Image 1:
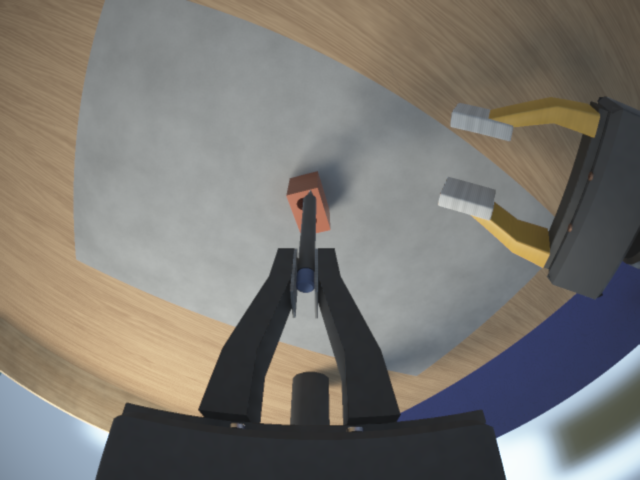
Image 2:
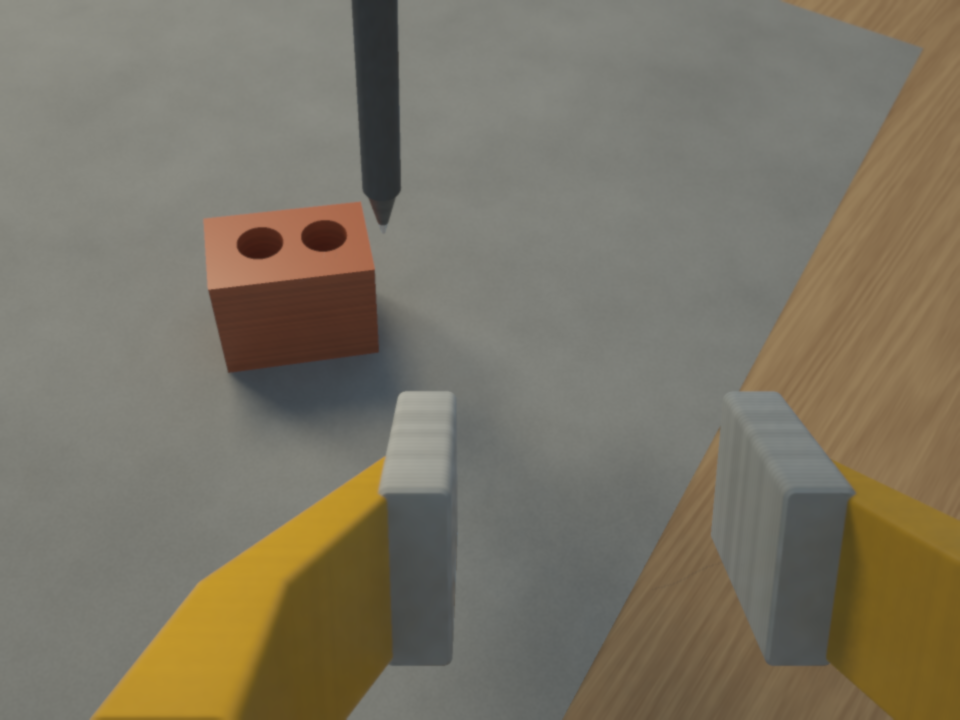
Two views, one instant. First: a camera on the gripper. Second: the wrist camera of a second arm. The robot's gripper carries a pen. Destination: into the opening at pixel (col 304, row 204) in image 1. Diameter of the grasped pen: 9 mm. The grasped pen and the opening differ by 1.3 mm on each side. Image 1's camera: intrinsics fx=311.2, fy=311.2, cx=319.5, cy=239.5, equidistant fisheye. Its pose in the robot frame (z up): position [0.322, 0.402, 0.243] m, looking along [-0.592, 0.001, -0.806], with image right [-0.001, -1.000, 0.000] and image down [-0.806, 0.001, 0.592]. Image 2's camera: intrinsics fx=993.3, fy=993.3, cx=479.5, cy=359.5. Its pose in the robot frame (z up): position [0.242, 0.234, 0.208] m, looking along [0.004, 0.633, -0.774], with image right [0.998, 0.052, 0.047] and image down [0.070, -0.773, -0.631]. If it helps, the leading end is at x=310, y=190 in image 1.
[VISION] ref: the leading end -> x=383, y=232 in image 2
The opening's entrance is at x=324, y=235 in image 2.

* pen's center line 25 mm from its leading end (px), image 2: x=380, y=150
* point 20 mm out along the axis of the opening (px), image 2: x=317, y=174
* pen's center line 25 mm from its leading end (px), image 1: x=309, y=207
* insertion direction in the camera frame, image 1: [0.00, -0.59, 0.81]
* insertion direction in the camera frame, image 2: [-0.05, 0.63, 0.77]
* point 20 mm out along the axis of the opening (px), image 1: x=302, y=217
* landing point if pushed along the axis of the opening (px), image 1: x=310, y=185
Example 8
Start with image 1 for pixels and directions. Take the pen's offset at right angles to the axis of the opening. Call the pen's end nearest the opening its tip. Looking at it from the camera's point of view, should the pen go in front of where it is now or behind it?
behind
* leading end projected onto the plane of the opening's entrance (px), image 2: x=384, y=255
